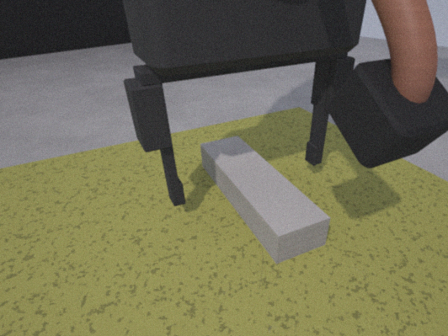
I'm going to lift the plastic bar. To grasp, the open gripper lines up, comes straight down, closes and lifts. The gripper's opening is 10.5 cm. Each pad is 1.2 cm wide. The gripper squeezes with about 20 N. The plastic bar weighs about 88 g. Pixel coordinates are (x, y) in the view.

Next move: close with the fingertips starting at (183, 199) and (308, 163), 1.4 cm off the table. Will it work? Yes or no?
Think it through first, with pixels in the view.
Way in: clear.
The fingers overlap it by 0.8 cm from their tips.
Width at the pads: 3.4 cm
Once gripped, the pads press on it head-on.
Weight: about 88 g
Center of mass: (253, 186), 0.4 cm horizontally from the middle of where it's gripped
The pads can hold that.
Answer: Yes
